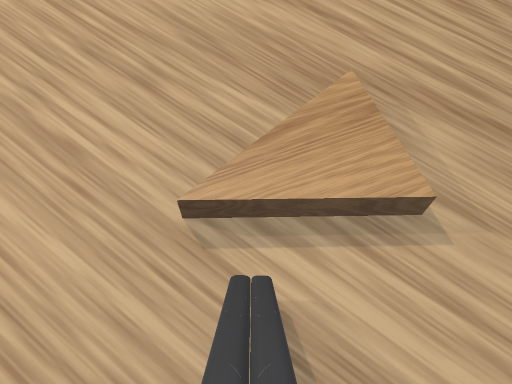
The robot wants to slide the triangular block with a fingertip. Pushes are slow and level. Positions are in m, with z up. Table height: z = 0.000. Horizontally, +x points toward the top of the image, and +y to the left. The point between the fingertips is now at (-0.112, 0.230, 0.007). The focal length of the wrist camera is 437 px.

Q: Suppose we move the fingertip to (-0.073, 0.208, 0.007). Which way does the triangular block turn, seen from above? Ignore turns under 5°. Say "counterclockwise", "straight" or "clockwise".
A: straight

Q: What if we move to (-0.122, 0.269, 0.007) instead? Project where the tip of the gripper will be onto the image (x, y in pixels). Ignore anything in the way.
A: (125, 319)
